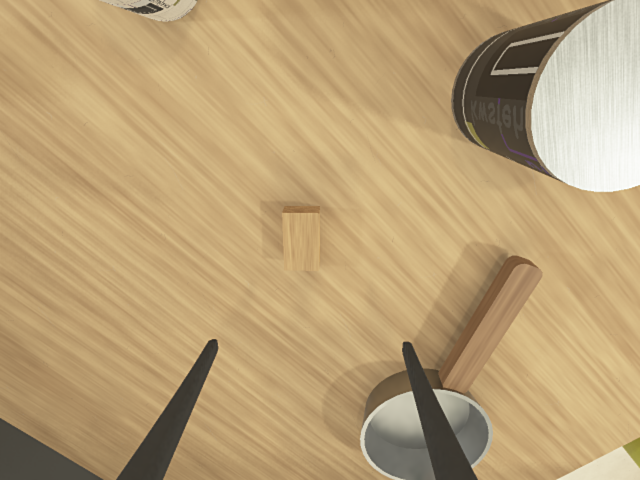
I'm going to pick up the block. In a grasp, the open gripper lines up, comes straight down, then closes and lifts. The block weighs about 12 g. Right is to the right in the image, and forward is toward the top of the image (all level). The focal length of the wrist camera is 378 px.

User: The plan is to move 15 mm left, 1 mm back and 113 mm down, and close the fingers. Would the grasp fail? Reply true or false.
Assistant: true
